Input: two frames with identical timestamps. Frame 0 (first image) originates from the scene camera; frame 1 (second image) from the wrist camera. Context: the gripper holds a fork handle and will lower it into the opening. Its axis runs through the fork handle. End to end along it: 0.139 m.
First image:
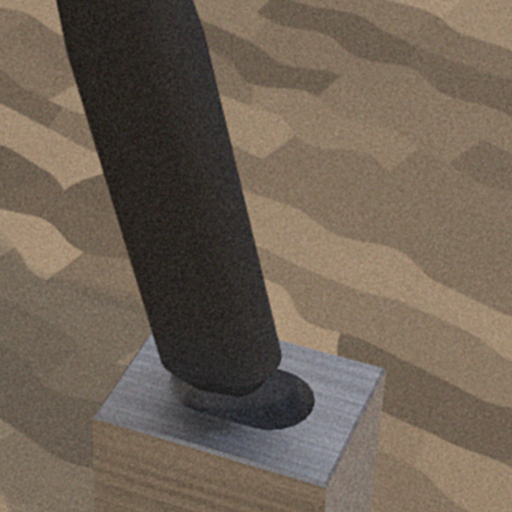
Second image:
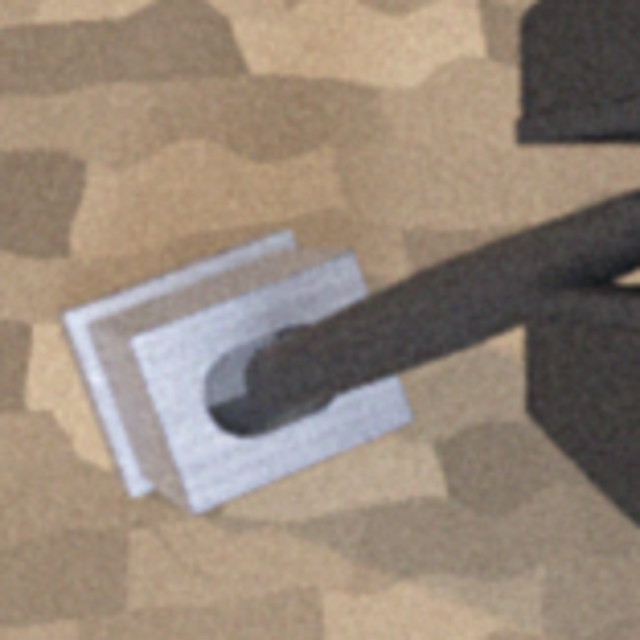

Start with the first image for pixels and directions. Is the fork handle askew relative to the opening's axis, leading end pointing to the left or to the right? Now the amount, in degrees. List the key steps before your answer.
Leading end at [226, 378]
50 mm back along its center line: [135, 45]
If it were straight, that would be at [241, 14]
The difference has a component of 103.2 px to the left
At about 9.67 px/mm, that's 103.2 / 9.67 = 10.7 mm
Its back end leans asin(10.7 / 50) = 12° that way, so its leading end points to the right
Answer: 12° right

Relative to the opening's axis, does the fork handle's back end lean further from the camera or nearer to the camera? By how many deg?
6° nearer
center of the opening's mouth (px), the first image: [241, 390]
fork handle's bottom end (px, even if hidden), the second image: [292, 373]
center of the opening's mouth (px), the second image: [275, 380]
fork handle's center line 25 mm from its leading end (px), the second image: [374, 339]
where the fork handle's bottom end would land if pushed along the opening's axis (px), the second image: [289, 372]
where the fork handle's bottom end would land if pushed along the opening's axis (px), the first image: [226, 387]

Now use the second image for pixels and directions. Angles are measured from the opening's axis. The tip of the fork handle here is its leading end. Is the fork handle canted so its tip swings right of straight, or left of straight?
Left
